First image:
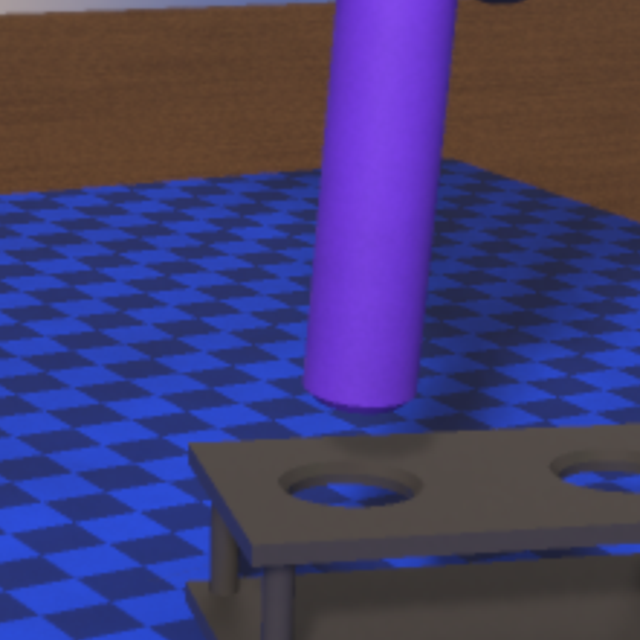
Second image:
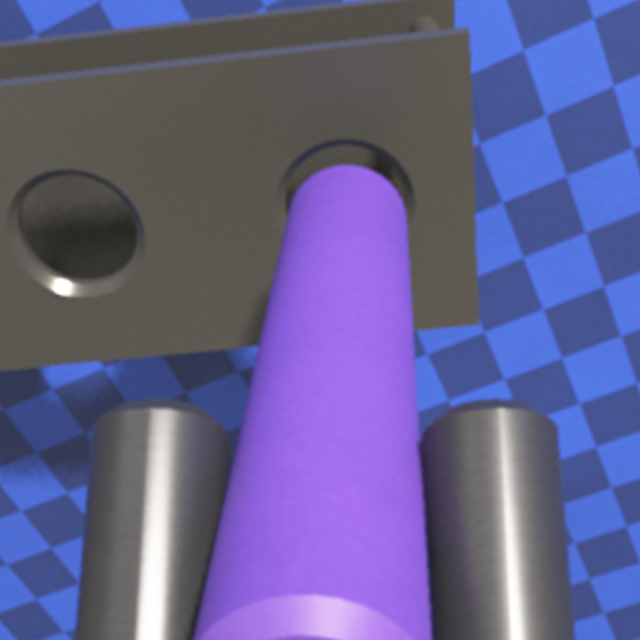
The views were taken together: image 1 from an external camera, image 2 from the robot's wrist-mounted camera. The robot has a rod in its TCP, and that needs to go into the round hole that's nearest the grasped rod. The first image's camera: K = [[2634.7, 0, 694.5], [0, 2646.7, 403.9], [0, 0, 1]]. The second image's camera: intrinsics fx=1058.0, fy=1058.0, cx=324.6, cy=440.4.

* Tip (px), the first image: x=358, y=397
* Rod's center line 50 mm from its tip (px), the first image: x=388, y=91
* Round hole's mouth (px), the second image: x=345, y=207
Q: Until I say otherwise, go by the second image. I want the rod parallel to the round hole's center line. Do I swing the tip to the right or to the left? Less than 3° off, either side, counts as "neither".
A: neither
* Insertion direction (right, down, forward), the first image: [-0.07, 0.96, 0.28]
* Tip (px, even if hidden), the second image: x=347, y=220
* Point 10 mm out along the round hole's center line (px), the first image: x=353, y=424
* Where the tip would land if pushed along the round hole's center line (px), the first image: x=355, y=492
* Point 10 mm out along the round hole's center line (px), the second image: x=346, y=232
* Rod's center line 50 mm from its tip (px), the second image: x=335, y=371
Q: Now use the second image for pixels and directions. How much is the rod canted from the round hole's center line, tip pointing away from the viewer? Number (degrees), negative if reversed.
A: 4.1
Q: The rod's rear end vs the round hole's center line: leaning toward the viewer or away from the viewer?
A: Toward
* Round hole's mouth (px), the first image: x=351, y=483
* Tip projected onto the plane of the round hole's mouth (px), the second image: x=345, y=180
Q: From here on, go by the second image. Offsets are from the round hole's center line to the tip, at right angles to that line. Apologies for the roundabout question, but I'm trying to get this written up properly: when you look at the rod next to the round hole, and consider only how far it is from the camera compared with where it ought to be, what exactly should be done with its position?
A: Move it farther from the camera
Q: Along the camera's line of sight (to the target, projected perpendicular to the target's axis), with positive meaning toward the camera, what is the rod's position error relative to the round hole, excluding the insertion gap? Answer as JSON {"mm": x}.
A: {"mm": 4.7}
